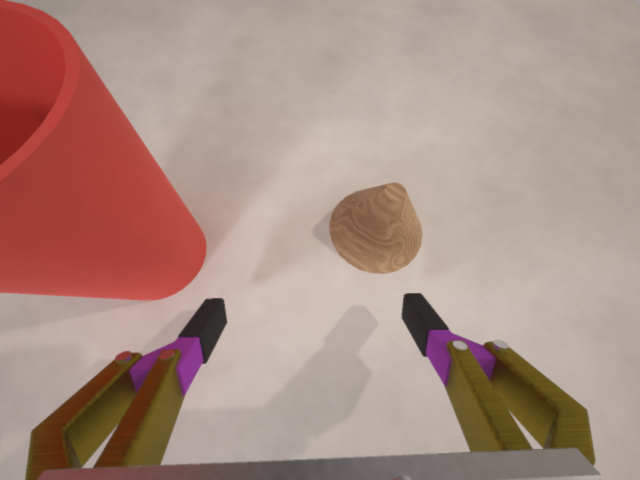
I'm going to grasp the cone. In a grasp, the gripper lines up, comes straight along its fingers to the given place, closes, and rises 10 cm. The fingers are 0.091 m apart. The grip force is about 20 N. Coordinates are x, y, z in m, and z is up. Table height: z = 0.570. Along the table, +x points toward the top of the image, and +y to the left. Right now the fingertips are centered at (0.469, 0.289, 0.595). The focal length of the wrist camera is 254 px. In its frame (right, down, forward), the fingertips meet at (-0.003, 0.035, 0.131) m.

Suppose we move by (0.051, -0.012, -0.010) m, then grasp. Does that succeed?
No.

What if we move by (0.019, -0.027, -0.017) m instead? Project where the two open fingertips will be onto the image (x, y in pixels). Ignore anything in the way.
(284, 281) and (433, 278)

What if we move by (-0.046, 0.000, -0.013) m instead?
(221, 409) and (404, 402)

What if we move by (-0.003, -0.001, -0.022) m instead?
(239, 319) and (392, 315)

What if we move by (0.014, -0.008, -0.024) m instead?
(254, 291) and (399, 287)
